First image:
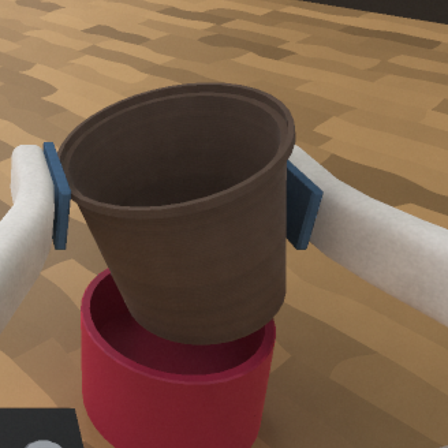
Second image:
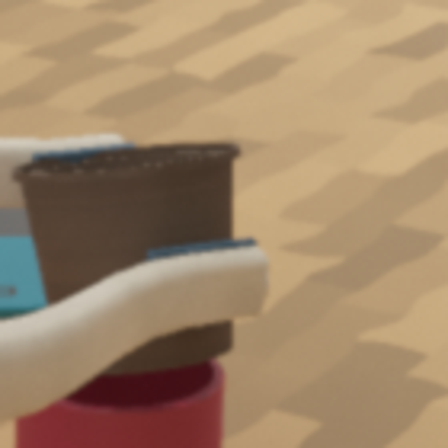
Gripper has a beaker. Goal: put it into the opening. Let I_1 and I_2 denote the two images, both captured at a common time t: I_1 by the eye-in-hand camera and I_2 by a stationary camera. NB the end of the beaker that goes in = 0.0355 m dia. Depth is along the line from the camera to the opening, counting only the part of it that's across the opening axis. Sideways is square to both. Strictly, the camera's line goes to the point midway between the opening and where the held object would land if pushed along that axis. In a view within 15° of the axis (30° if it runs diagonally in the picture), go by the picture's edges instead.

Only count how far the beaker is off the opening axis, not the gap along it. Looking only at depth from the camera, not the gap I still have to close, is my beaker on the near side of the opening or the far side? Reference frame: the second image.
It's on the near side.
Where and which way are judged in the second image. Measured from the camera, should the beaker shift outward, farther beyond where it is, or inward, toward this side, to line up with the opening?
Outward
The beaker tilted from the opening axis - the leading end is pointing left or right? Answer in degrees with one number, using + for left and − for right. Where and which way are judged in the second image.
-7
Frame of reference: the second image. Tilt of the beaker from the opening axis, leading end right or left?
Right
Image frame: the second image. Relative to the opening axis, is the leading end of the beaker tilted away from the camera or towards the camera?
Towards
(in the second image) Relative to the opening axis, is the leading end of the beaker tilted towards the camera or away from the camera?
Towards
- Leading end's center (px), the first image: (201, 285)
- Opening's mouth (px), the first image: (173, 311)
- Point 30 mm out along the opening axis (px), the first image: (181, 204)
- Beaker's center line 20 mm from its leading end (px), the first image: (185, 219)
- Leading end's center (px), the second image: (146, 357)
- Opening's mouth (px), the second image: (120, 370)
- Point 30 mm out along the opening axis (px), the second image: (124, 233)
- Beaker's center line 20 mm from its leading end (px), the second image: (136, 260)
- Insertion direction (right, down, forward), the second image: [-0.05, 0.96, 0.28]
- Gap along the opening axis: 0.5 cm
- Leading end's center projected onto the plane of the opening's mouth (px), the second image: (145, 380)
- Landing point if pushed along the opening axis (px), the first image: (199, 302)
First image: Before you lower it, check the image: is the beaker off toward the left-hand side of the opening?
No
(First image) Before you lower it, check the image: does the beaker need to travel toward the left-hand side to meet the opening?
Yes
